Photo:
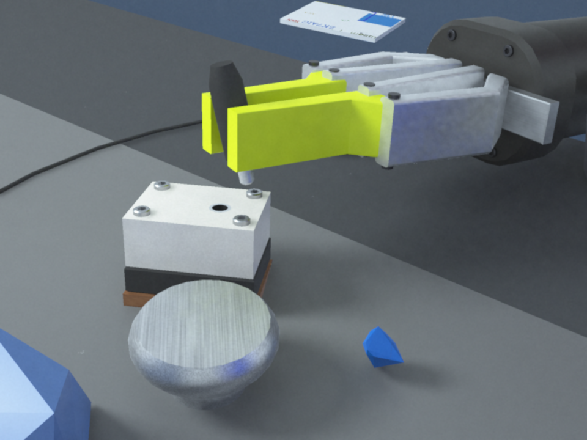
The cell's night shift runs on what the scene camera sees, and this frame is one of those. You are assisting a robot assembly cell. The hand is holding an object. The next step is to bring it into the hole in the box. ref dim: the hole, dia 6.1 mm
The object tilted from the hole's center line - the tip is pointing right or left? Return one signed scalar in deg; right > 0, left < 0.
12

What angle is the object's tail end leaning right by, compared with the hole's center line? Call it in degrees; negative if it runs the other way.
-12

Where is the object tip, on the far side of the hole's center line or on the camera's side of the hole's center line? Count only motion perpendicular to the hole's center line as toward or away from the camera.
far side

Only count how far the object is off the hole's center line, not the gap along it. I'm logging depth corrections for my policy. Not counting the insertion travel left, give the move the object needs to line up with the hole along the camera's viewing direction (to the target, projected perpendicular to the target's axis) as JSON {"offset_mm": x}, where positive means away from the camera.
{"offset_mm": -6.1}

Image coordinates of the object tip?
(247, 182)

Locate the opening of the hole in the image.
(220, 207)

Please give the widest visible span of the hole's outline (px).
16

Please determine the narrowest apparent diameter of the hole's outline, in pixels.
7

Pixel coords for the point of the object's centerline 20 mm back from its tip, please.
(236, 133)

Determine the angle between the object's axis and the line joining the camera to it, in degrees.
69

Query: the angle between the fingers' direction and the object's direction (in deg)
100

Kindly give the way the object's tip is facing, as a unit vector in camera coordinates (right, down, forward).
[0.18, 0.89, 0.42]

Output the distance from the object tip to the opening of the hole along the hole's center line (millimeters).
7.6

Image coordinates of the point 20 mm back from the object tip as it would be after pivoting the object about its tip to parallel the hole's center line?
(248, 132)

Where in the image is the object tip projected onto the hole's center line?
(219, 189)

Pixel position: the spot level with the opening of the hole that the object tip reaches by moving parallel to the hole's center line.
(247, 201)

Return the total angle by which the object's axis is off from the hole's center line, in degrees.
12
